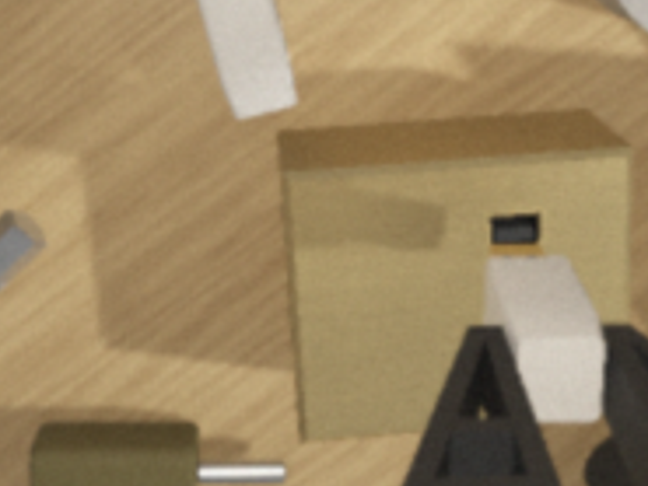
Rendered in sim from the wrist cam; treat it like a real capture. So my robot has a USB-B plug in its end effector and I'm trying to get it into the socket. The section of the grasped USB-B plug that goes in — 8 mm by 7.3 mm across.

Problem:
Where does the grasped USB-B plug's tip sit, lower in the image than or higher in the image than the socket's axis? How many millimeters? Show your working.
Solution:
Leading end at (513, 265), socket at (515, 236)
Gap along the axis ≈ 9.4 mm
Pushed straight in, it lands at (500, 244)
Its miss has a component of 7.3 px down in the image
Scale that way ≈ 5.77 px/mm
Offset = 7.3 / 5.77 = 1.3 mm
Answer: Lower, 1.3 mm

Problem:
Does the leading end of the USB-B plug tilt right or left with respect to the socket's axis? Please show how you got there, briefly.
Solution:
Leading end at (513, 265)
30 mm back along its center line: (548, 352)
If it were straight, that would be at (564, 351)
The difference has a component of 16.4 px left
At about 7.55 px/mm, that's 16.4 / 7.55 = 2.2 mm
Its back end leans asin(2.2 / 30) = 4° that way, so its leading end points right
Answer: Right

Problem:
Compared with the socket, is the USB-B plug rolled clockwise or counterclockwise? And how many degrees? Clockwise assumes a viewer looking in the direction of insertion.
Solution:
Clockwise, 3°

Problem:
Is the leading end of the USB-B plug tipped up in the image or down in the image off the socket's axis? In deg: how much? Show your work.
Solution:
Leading end at (513, 265)
30 mm back along its center line: (548, 352)
If it were straight, that would be at (564, 351)
The difference has a component of 0.9 px down in the image
At about 7.04 px/mm, that's 0.9 / 7.04 = 0.1 mm
Its back end leans asin(0.1 / 30) = 0° that way
Answer: 0°

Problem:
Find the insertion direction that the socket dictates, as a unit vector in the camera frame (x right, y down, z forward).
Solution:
[-0.10, -0.26, 0.96]

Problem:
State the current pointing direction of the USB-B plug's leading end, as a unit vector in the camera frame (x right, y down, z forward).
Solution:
[-0.03, -0.27, 0.96]

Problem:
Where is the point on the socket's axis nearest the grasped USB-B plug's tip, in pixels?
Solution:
(528, 257)
